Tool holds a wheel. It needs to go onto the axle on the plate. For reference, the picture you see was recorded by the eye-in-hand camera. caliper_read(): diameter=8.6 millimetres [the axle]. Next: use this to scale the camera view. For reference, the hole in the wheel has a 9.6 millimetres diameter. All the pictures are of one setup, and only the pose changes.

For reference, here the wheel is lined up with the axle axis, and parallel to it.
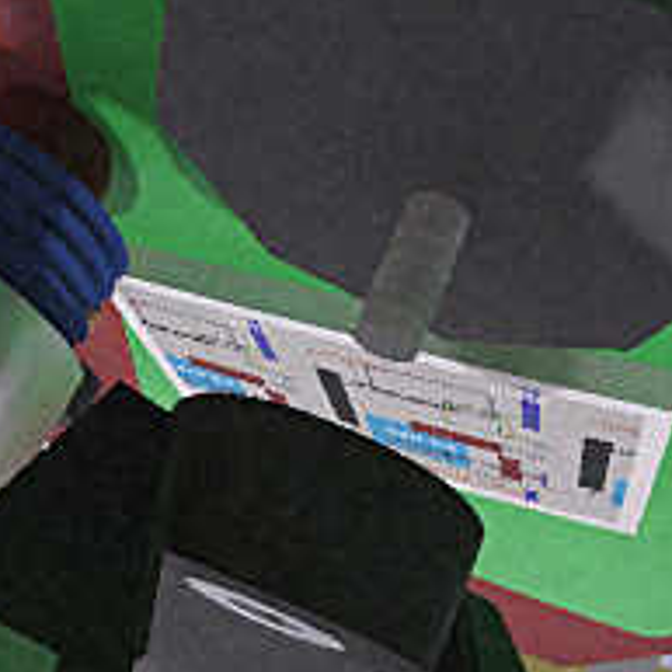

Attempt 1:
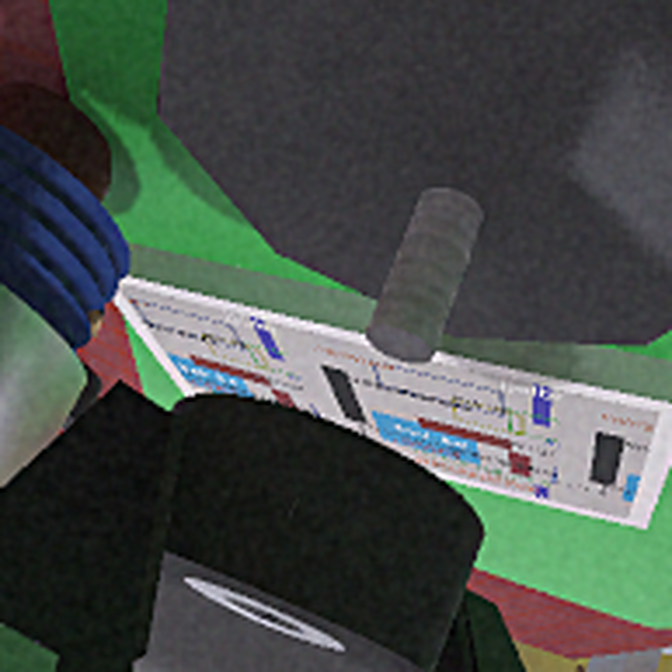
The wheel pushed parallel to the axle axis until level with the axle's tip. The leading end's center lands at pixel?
(380, 347)
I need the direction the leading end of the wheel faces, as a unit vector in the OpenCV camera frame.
[0.40, -0.77, 0.49]
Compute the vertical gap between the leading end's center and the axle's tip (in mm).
17.4

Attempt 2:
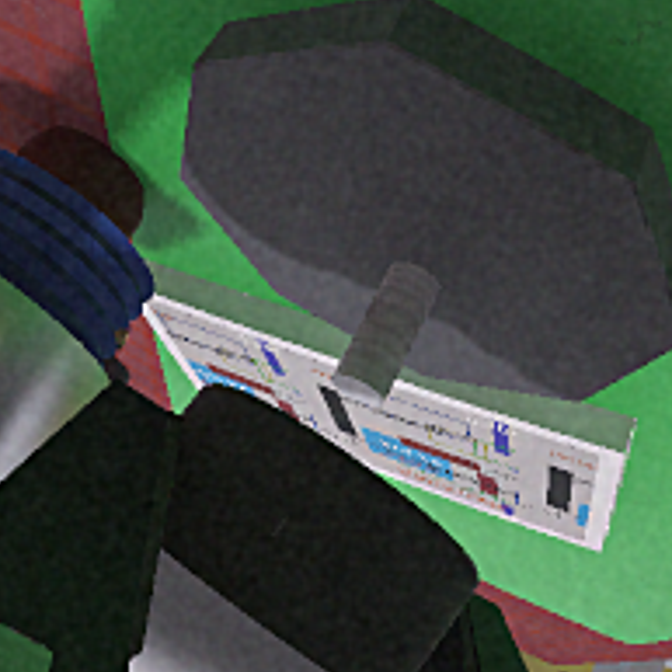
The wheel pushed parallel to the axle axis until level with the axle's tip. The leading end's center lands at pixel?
(414, 341)
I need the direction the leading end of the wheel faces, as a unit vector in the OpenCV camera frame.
[0.60, -0.72, 0.35]
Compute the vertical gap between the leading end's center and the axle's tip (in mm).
19.9

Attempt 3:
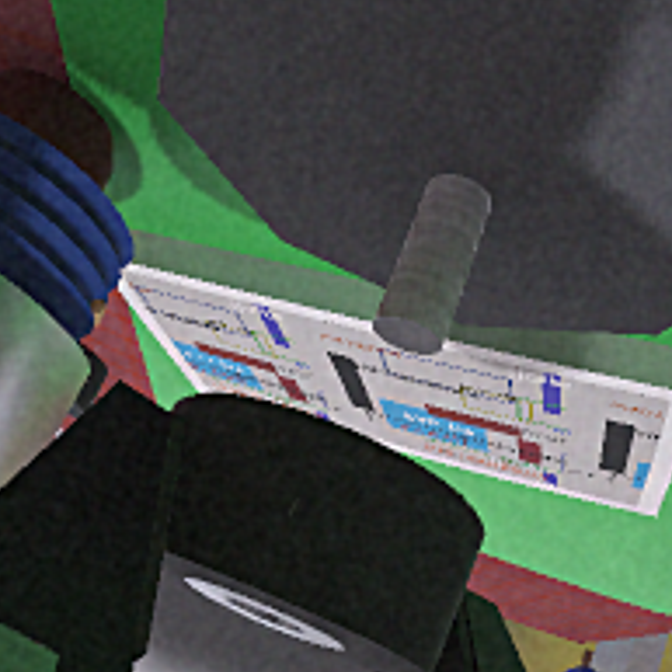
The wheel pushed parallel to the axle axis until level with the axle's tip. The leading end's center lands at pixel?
(381, 343)
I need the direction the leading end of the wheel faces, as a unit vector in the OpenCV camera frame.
[0.40, -0.77, 0.49]
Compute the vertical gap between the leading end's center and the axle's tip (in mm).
17.7

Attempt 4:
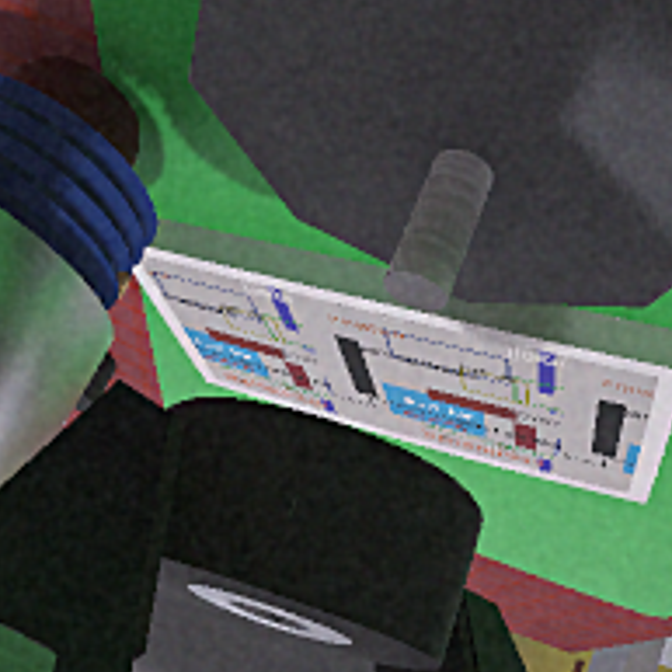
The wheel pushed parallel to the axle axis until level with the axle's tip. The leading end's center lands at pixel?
(403, 282)
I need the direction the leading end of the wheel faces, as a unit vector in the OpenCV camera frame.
[0.33, -0.79, 0.51]
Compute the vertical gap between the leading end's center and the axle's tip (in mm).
26.9

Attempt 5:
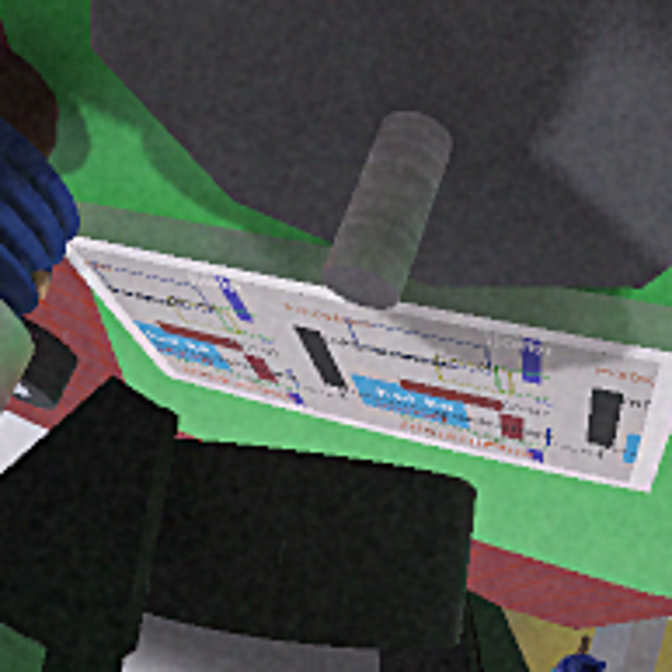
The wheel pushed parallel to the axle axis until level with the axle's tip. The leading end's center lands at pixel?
(354, 340)
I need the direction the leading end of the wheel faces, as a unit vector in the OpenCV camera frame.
[0.14, -0.93, 0.35]
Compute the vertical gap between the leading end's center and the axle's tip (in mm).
16.5

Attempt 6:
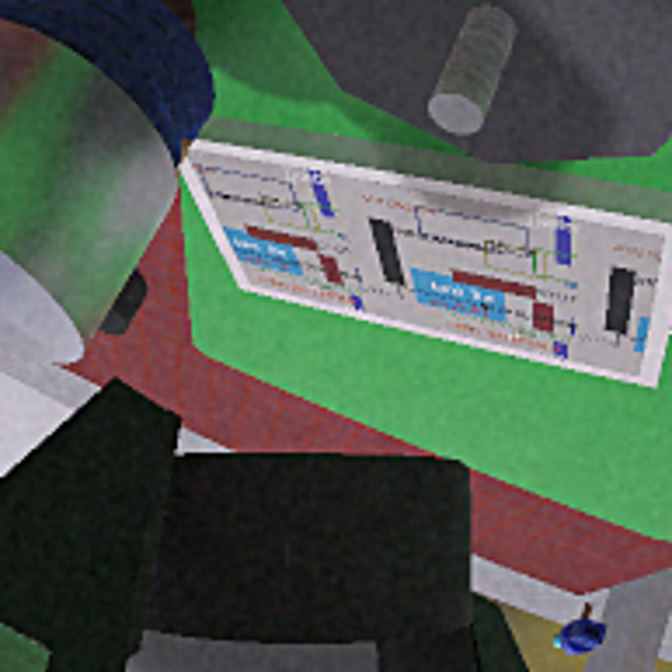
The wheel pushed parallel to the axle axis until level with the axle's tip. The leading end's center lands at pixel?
(459, 93)
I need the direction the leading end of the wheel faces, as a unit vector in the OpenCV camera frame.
[0.01, -0.94, 0.34]
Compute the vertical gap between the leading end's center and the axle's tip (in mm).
59.3

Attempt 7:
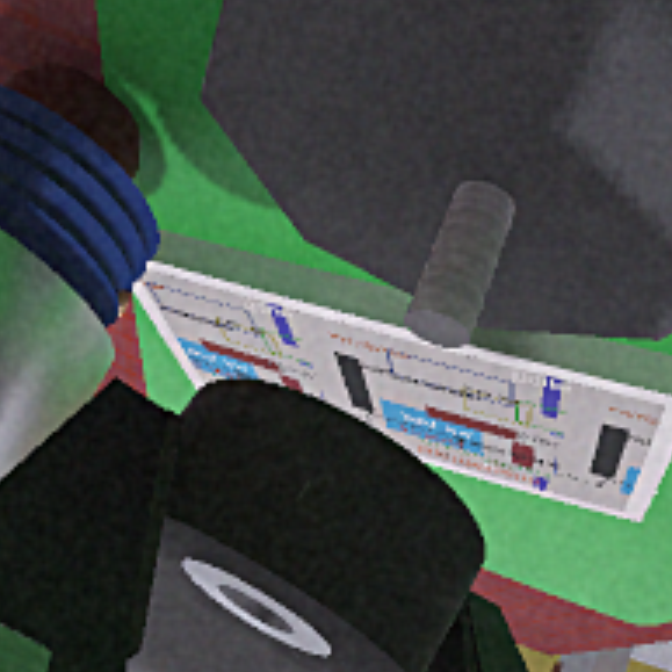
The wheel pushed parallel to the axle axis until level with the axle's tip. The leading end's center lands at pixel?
(406, 320)
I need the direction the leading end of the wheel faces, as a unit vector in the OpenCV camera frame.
[0.52, -0.66, 0.54]
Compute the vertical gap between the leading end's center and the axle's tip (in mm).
22.7
